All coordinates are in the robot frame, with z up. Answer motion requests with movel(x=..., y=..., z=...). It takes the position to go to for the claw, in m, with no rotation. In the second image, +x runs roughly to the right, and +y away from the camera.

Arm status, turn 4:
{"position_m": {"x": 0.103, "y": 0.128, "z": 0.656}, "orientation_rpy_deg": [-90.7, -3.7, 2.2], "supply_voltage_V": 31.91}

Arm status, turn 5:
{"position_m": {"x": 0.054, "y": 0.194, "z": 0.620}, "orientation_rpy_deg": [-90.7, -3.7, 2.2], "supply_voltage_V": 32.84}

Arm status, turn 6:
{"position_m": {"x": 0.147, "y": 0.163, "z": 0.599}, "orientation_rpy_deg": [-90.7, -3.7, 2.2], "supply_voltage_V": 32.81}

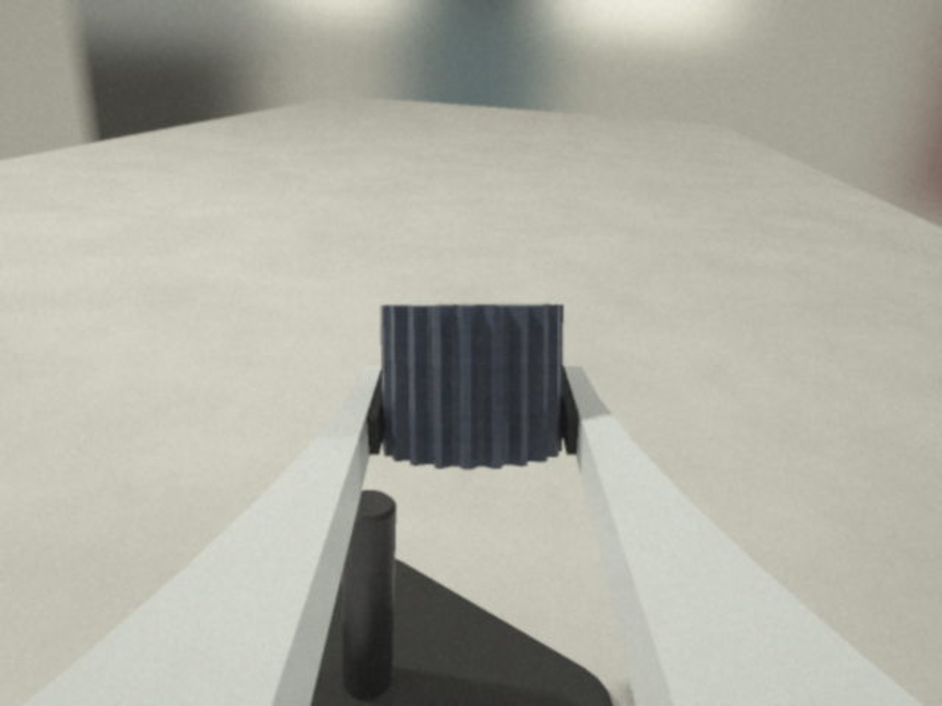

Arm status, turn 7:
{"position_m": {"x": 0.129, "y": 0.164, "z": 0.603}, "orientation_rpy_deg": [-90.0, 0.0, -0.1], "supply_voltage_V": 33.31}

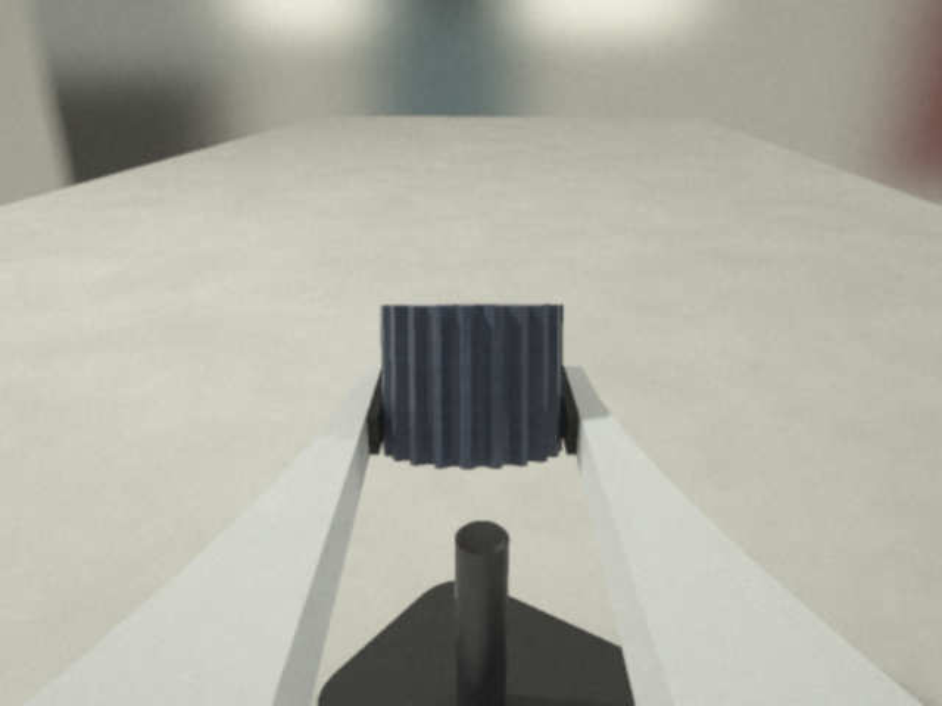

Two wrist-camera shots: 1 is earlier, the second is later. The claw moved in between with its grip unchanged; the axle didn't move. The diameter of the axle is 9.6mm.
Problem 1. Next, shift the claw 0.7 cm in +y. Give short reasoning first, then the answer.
Now at {"x": 0.129, "y": 0.164, "z": 0.603}
Move by {"x": 0.000, "y": 0.007, "z": 0.000}
x: 0.129 + 0.000 = 0.129
y: 0.164 + 0.007 = 0.171
z: 0.603 + 0.000 = 0.603
So: movel(x=0.129, y=0.171, z=0.603)
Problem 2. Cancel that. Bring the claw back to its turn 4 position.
movel(x=0.103, y=0.128, z=0.656)
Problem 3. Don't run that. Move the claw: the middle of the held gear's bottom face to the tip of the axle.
movel(x=0.131, y=0.163, z=0.587)
